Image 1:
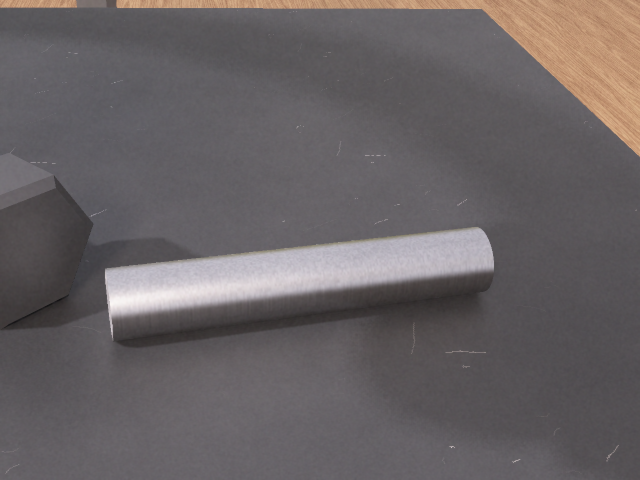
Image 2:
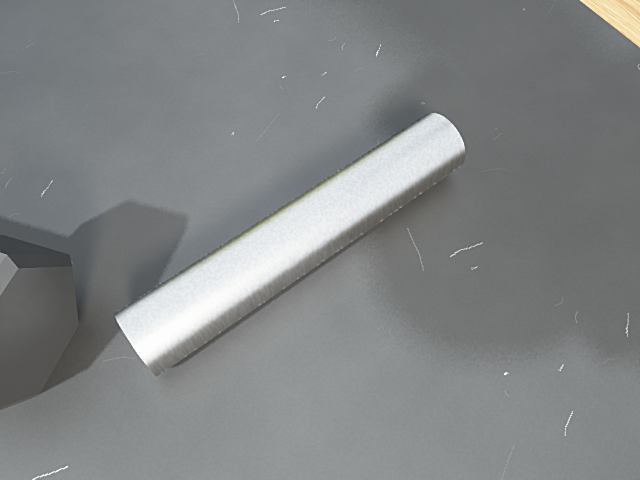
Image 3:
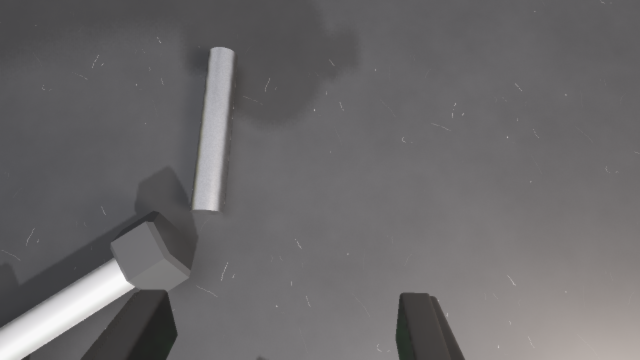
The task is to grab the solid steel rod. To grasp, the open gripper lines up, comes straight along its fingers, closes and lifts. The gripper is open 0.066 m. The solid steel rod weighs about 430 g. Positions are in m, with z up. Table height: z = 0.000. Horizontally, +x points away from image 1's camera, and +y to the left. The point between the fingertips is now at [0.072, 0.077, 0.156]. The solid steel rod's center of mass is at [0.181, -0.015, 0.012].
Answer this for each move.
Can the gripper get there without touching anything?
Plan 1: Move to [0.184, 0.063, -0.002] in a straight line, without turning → No.
